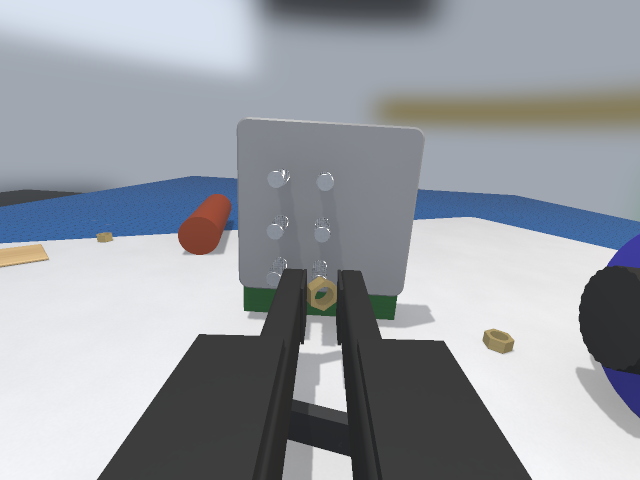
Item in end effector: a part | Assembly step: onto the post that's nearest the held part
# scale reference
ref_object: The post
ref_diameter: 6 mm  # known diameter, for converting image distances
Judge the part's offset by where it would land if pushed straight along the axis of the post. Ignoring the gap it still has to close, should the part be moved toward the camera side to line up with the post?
Yes
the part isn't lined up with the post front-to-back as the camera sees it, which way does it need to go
forward, toward the camera
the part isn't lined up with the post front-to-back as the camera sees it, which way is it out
back, away from the camera
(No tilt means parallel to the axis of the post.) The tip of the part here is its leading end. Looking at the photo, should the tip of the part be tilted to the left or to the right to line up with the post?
To the right.
